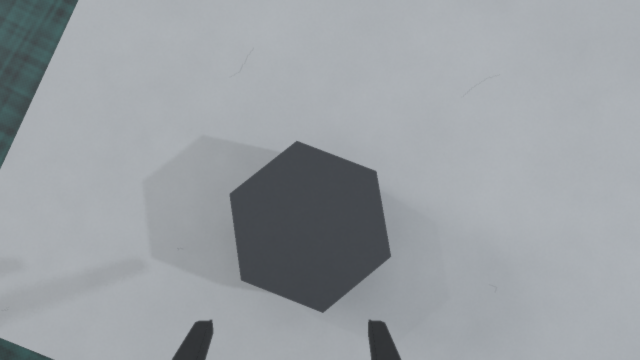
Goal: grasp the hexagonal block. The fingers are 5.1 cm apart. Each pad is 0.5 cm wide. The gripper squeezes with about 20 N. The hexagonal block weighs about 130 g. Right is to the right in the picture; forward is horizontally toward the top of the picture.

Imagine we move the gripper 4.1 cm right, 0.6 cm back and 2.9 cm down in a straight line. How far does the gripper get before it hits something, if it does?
All the way
